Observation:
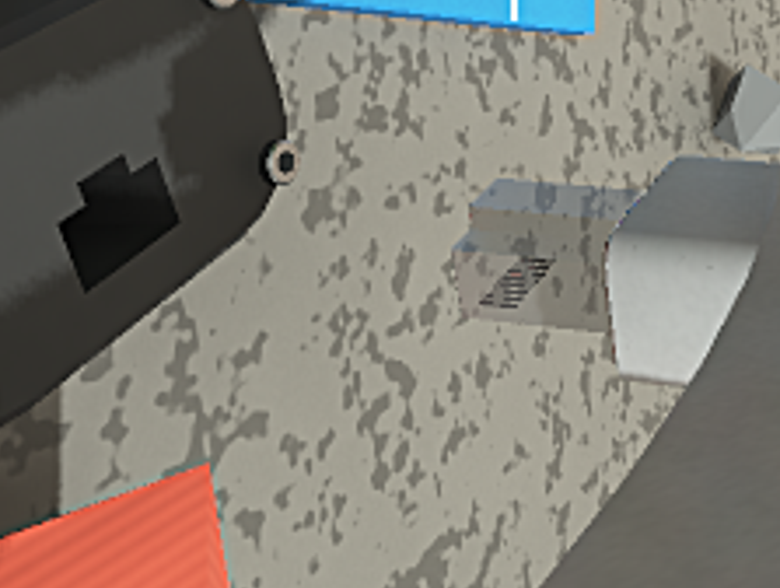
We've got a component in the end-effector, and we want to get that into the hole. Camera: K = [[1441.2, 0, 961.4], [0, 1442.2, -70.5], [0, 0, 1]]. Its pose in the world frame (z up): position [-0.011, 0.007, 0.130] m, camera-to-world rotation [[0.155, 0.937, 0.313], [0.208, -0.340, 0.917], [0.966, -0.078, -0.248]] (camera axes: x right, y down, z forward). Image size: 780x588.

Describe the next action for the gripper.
Tilt the component's tail end 6° up in the image and 4° closer to the camera, pivoting on its tip. Move the component 3.1 mm up in the image and 1.5 mm closer to the camera. Then slide it straight in.
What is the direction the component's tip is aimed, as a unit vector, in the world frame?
[-0.13, 0.00, -0.99]
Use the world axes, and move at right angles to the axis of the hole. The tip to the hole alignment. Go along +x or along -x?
-x
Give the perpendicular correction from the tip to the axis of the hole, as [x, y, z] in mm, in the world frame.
[-3.5, 0.2, 0.0]
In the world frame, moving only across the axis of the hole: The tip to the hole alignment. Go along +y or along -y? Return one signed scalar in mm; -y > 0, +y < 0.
-0.2
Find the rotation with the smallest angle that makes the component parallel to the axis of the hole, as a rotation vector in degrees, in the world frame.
[0, -7, 0]
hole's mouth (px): [121, 223]
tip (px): [489, 247]
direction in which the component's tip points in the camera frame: [-0.98, -0.04, 0.21]
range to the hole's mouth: 15.9 cm
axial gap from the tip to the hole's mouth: 38.1 mm
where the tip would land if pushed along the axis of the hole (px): [132, 256]
